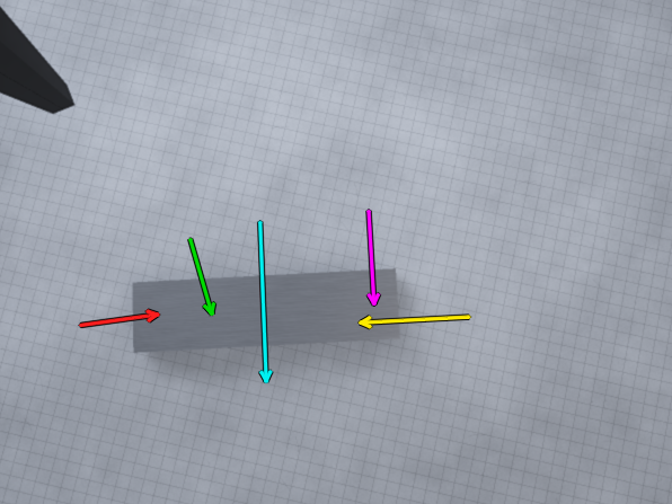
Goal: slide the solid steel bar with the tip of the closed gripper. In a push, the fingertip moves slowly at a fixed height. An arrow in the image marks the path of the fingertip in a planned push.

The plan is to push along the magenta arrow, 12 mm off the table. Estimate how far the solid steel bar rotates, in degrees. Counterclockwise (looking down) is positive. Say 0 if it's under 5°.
-15
